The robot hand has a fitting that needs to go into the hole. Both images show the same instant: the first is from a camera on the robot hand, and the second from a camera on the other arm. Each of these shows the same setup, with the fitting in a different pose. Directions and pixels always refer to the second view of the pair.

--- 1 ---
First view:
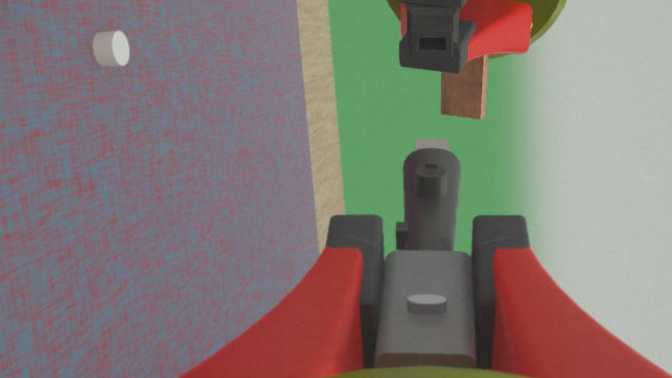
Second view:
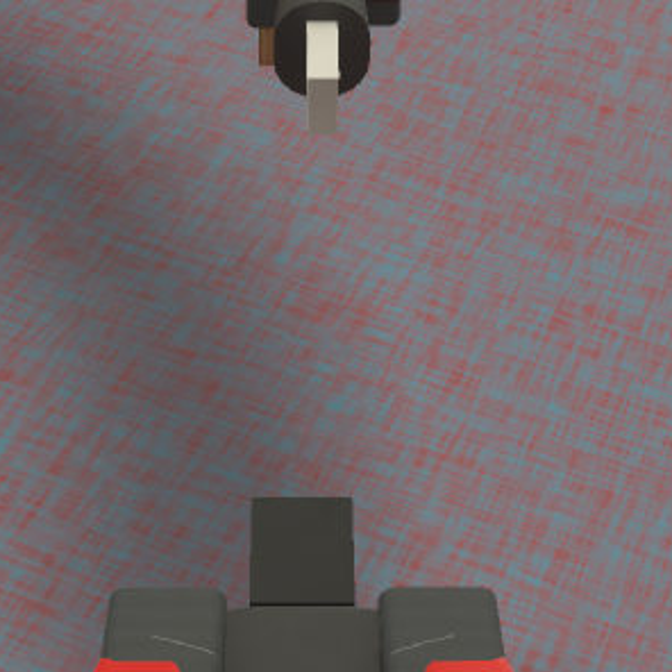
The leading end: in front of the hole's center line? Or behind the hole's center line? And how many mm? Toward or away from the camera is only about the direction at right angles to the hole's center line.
1.0 mm in front

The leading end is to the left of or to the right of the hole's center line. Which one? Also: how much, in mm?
2.1 mm right

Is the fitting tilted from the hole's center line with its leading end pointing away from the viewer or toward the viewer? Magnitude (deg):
0°

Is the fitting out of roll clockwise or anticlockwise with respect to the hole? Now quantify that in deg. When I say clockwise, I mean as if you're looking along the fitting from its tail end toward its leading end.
0°

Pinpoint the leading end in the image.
(322, 106)

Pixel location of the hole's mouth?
(302, 542)

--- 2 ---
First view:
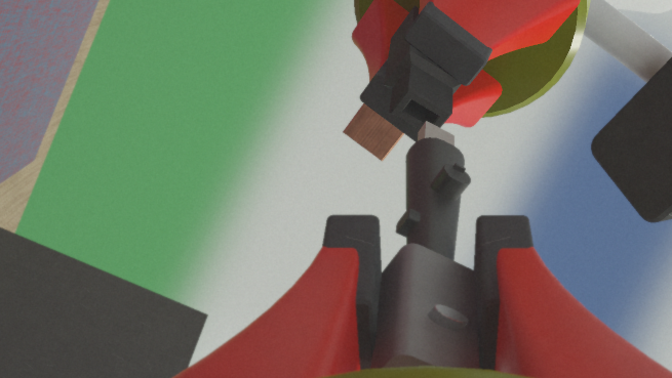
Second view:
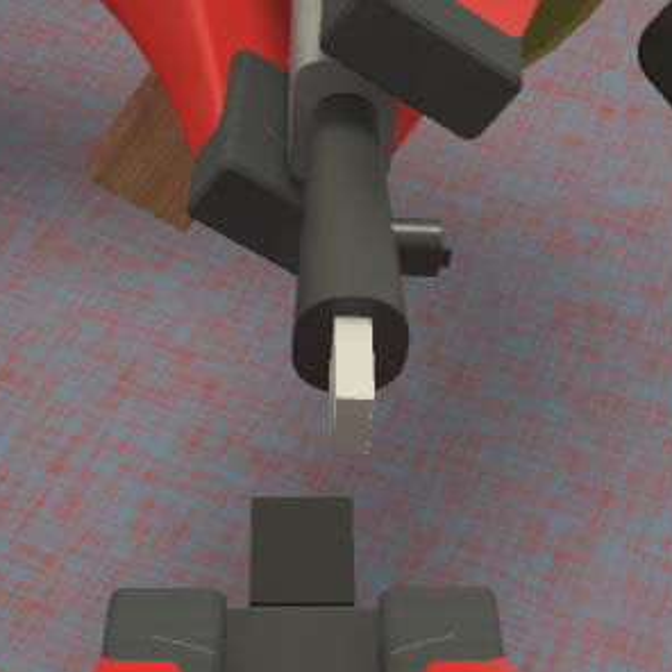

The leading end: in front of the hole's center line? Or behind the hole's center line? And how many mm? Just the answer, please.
1.5 mm in front

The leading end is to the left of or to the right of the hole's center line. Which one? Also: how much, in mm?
4.0 mm right

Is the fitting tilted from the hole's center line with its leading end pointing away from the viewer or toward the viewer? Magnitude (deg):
0°

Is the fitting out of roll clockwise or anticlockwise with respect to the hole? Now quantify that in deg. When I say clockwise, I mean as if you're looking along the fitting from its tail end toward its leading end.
3° anticlockwise

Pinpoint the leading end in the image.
(352, 426)

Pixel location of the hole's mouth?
(302, 542)

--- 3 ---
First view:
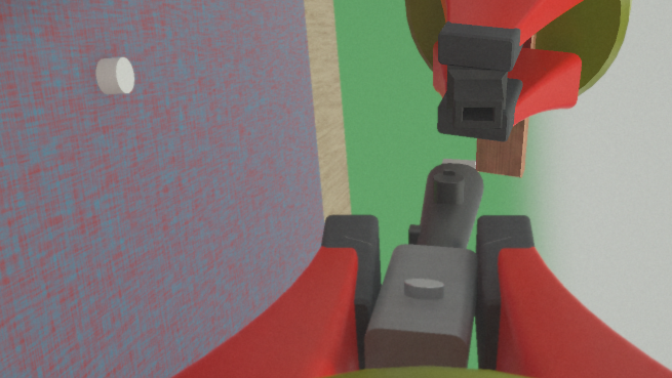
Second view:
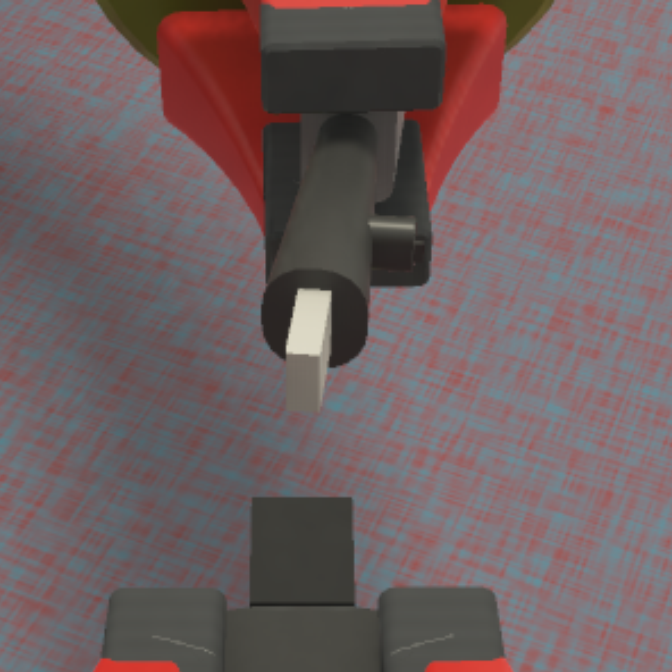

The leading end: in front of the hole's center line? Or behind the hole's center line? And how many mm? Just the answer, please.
4.3 mm behind

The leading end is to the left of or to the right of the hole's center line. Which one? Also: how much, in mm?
0.1 mm right

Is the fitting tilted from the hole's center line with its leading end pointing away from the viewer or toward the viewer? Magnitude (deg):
6° toward

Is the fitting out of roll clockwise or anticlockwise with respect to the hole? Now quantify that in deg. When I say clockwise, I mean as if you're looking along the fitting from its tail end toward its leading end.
0°

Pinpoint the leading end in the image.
(302, 383)

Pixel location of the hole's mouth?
(302, 542)

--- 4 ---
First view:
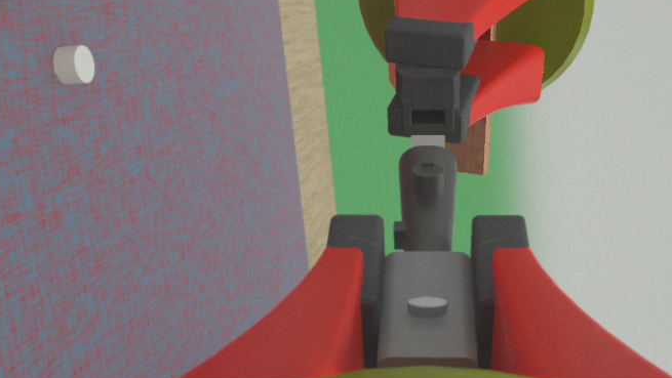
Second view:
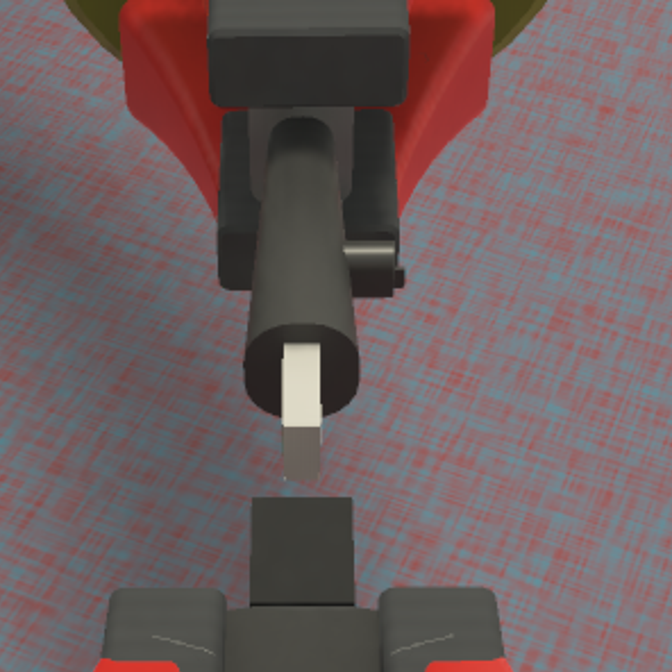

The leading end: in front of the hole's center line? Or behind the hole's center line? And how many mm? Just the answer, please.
0.0 mm

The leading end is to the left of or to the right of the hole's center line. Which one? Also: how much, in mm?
0.0 mm

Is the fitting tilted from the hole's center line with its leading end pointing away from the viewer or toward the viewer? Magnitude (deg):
0°

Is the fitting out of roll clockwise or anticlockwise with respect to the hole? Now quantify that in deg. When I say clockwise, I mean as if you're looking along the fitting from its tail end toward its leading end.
0°

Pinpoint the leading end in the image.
(301, 453)

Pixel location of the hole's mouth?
(302, 542)

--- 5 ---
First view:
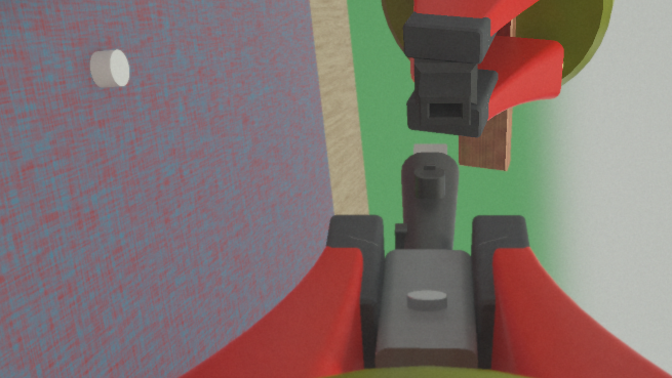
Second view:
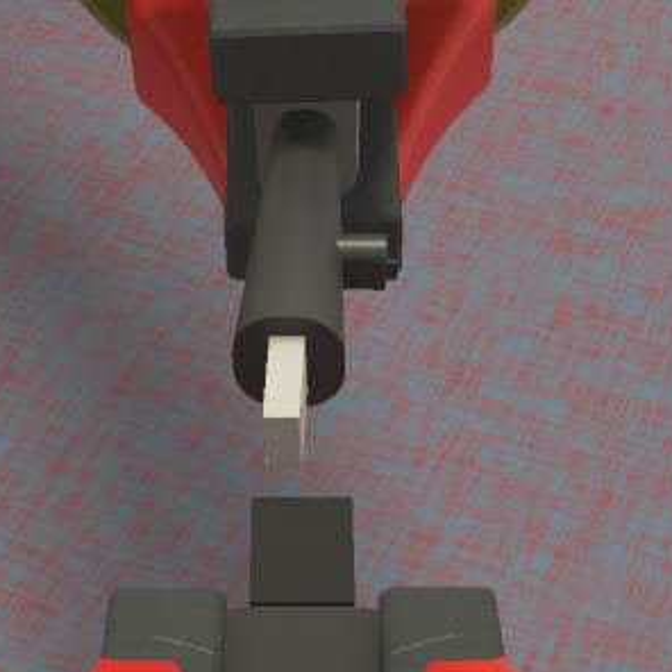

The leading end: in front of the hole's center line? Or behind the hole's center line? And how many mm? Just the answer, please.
2.7 mm behind

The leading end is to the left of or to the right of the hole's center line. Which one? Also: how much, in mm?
1.6 mm left

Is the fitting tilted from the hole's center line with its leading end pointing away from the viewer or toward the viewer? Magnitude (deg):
1° away

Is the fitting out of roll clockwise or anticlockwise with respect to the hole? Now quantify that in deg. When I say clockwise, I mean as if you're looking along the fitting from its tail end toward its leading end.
2° clockwise

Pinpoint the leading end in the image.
(282, 443)

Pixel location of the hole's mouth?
(302, 542)

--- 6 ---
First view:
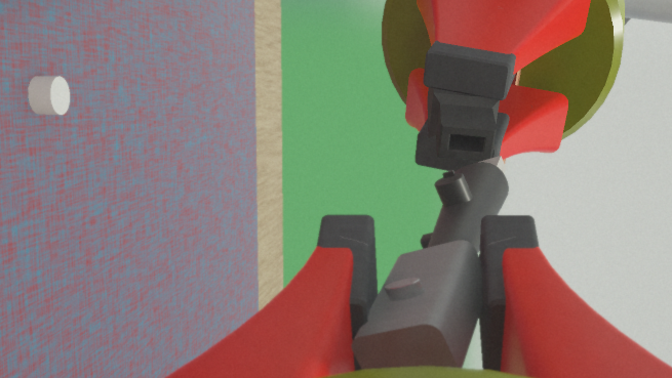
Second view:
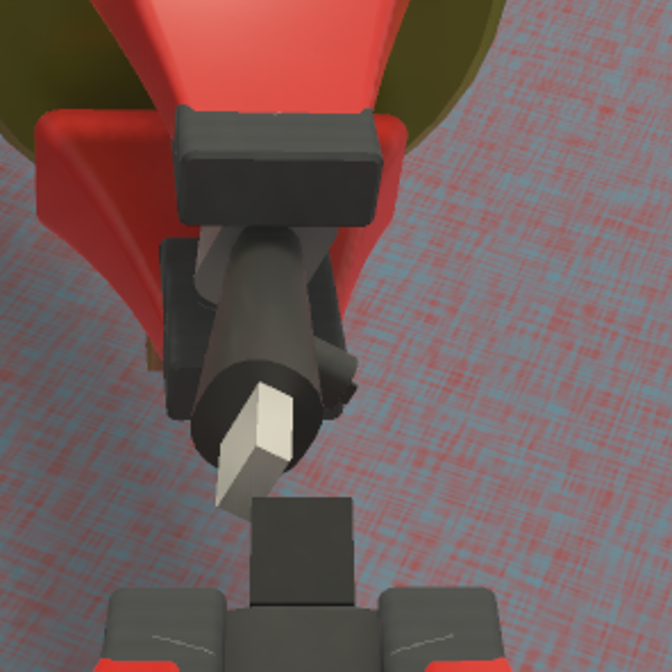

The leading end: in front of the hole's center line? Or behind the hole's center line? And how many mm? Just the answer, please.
4.7 mm in front

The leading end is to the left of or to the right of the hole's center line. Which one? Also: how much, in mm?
3.7 mm left

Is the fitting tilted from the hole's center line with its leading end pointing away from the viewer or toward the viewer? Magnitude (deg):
15° toward

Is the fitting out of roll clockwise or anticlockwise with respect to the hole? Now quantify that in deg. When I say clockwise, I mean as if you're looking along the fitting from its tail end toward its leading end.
29° anticlockwise

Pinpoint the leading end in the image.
(253, 484)

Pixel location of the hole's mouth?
(302, 542)
